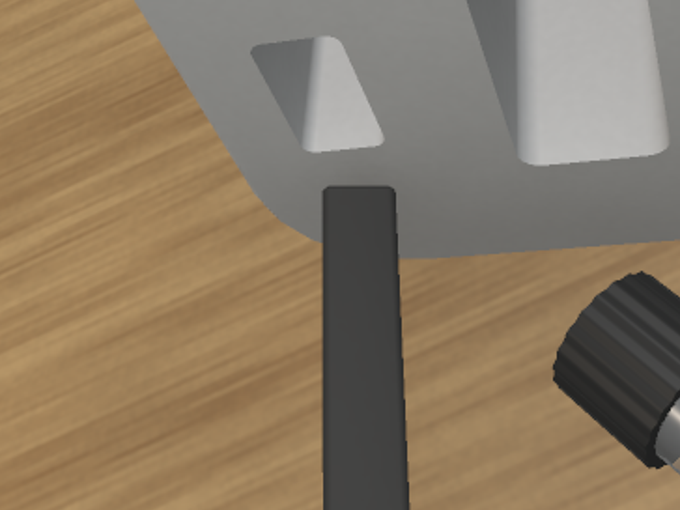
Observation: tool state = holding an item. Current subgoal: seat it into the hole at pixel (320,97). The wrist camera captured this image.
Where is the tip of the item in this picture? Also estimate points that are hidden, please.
[357, 225]
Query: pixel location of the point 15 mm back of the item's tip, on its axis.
[361, 414]
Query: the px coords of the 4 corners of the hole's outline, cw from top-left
[246, 46], [337, 34], [387, 145], [304, 153]
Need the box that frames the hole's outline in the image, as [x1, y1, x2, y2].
[246, 34, 387, 153]
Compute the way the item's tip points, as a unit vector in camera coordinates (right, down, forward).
[0.00, -0.79, 0.61]
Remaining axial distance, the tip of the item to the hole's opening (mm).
1 mm
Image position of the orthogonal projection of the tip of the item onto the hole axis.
[318, 113]
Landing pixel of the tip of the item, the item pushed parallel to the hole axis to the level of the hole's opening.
[358, 209]
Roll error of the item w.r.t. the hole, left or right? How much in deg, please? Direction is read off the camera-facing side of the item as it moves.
17° right
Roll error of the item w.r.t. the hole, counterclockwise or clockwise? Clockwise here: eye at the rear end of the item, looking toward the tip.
clockwise
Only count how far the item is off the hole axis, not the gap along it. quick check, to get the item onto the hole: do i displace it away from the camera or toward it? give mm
toward the camera, 14 mm
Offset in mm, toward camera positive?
-14 mm
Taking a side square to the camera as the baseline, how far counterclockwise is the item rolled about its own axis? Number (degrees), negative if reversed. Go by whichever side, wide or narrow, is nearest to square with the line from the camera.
-2
